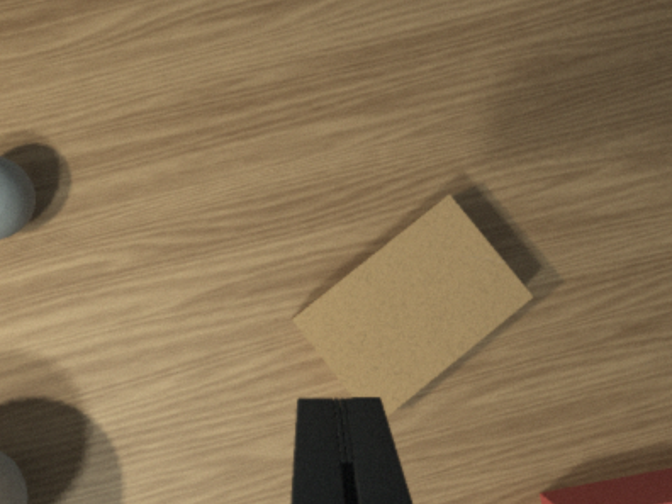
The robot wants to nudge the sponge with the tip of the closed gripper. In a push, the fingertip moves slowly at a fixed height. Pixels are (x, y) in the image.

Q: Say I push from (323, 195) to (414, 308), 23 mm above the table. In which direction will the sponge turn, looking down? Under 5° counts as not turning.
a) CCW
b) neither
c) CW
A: b
